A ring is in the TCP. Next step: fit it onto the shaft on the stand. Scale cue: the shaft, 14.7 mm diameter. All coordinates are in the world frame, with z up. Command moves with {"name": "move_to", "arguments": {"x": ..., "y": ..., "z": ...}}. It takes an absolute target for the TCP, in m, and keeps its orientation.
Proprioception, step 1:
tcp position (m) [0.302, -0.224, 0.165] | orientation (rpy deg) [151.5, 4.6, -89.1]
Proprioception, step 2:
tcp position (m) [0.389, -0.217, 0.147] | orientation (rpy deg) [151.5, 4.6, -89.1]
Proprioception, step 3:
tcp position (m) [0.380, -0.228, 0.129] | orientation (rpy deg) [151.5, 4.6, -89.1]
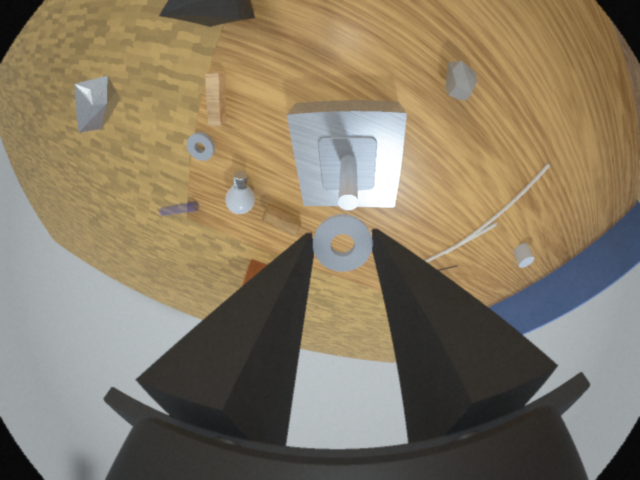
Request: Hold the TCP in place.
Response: {"name": "move_to", "arguments": {"x": 0.380, "y": -0.228, "z": 0.129}}
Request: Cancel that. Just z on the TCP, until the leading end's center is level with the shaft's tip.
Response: {"name": "move_to", "arguments": {"x": 0.380, "y": -0.228, "z": 0.097}}
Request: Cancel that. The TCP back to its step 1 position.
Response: {"name": "move_to", "arguments": {"x": 0.302, "y": -0.224, "z": 0.165}}
